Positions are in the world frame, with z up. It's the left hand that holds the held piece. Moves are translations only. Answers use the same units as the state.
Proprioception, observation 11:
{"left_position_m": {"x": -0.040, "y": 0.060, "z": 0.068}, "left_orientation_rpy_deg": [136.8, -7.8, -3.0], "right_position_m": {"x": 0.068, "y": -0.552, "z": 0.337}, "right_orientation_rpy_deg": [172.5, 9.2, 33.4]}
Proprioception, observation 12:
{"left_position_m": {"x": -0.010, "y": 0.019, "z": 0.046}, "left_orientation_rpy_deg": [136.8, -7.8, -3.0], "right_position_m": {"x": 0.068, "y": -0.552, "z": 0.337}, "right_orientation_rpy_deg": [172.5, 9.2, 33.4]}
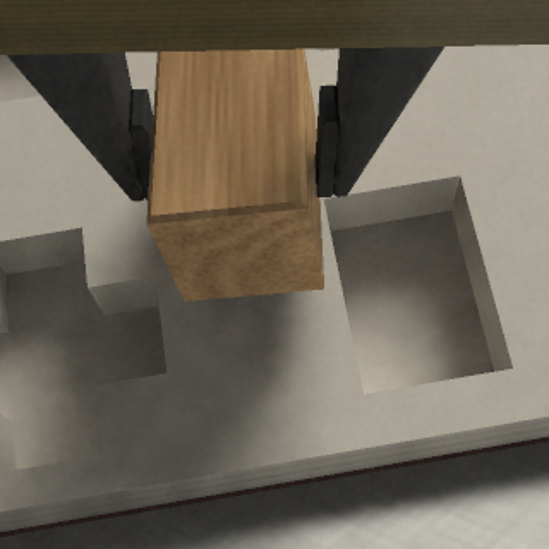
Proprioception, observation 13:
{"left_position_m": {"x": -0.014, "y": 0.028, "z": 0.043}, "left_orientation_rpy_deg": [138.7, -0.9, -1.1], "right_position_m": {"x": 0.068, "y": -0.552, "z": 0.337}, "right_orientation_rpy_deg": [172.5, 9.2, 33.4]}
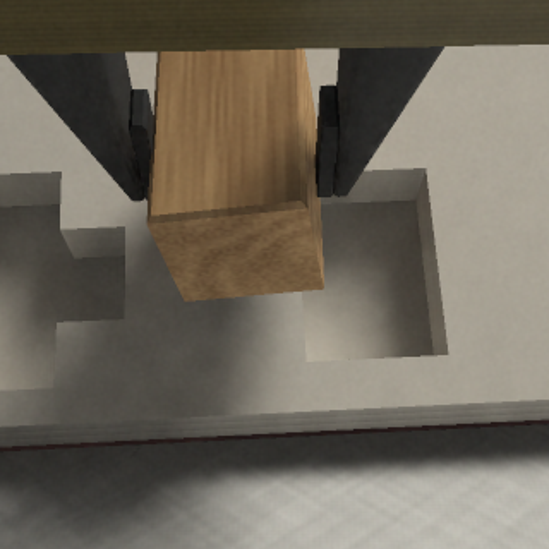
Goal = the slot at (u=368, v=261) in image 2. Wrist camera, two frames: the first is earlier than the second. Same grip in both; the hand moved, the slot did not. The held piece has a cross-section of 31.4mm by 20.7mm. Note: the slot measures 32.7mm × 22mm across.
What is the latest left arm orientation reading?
[138.7, -0.9, -1.1]
